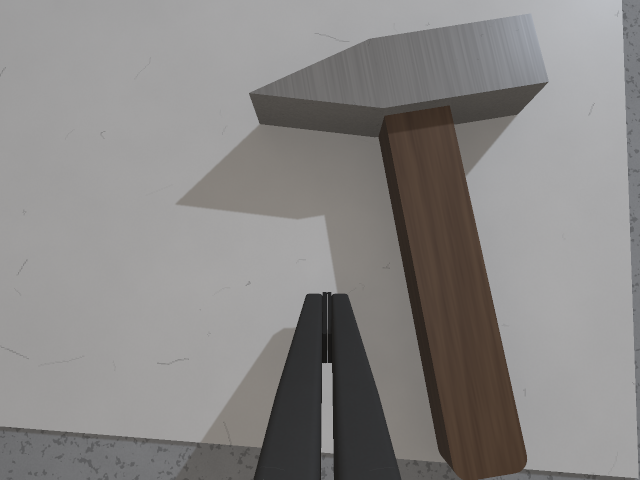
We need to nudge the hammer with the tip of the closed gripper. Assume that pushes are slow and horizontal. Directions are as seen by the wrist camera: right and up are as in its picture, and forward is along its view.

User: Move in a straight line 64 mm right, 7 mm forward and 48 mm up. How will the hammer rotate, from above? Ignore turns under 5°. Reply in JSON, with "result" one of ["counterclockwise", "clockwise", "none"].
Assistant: {"result": "counterclockwise"}
